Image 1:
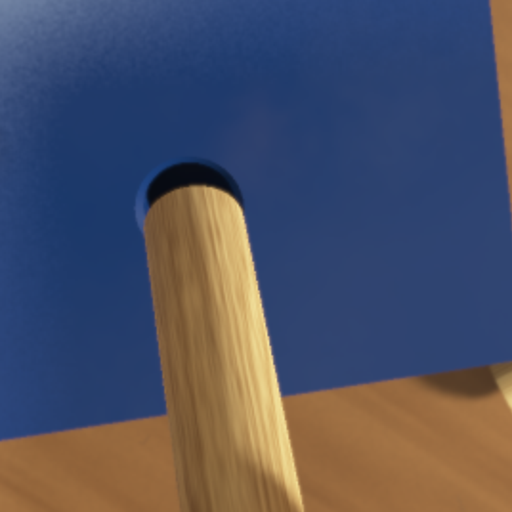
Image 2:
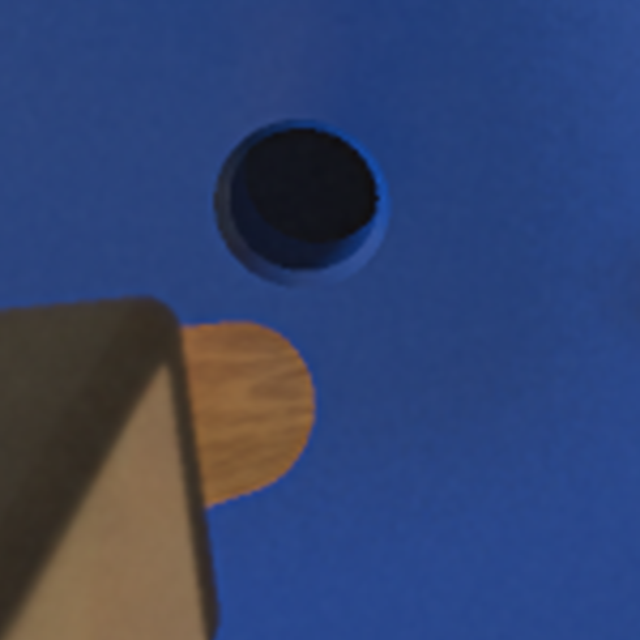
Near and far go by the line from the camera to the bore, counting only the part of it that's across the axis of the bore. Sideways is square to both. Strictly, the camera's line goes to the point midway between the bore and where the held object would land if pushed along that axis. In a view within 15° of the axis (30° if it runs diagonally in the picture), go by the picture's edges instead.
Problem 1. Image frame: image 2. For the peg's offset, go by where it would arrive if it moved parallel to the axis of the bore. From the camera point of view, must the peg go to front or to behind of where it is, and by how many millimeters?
To front, 5.1 mm
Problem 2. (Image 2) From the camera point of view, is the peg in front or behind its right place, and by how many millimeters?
Behind, 5.1 mm
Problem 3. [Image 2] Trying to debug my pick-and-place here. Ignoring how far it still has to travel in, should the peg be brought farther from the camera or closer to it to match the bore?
Closer
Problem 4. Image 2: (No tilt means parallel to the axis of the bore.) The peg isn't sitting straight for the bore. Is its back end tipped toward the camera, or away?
Toward
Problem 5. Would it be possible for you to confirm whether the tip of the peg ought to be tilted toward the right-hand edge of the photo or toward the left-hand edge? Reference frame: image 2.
It ought to be tilted toward the left-hand edge.
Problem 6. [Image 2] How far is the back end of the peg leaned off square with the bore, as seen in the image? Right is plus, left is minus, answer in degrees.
-16°
